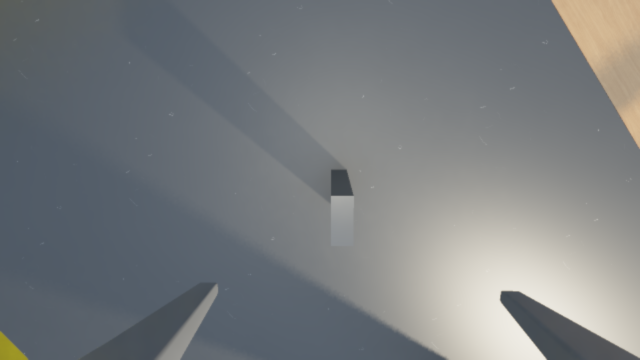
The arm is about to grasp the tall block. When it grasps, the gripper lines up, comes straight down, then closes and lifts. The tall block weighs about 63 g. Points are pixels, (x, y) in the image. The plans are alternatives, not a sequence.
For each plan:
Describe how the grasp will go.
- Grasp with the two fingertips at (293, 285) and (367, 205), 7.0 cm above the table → A finger catches its edge, and pushes it aside.
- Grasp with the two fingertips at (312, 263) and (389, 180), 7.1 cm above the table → It slips out as the fingers close.
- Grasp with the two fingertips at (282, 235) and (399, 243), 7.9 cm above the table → The fingers miss it, and close on air.
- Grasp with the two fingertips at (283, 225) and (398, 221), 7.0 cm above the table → It's held firmly, and lifts cleanly.
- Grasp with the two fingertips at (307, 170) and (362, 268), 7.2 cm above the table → A finger catches its edge, and pushes it aside.
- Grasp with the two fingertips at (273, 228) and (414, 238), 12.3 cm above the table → The fingers miss it, and close on air.
